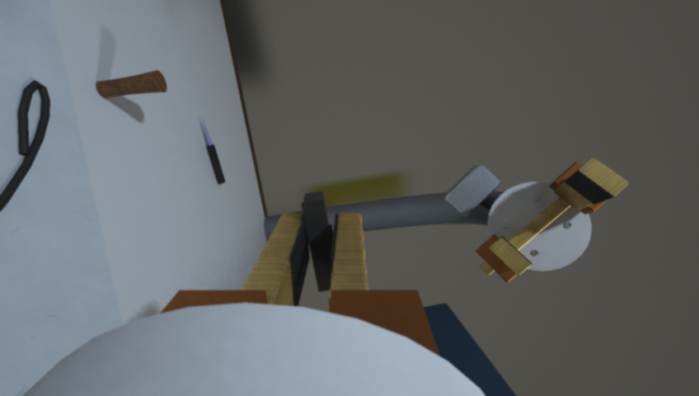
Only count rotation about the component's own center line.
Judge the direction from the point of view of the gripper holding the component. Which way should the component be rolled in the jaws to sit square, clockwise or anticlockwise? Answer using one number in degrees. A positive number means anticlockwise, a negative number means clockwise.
-8

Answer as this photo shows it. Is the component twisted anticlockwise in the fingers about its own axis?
Yes
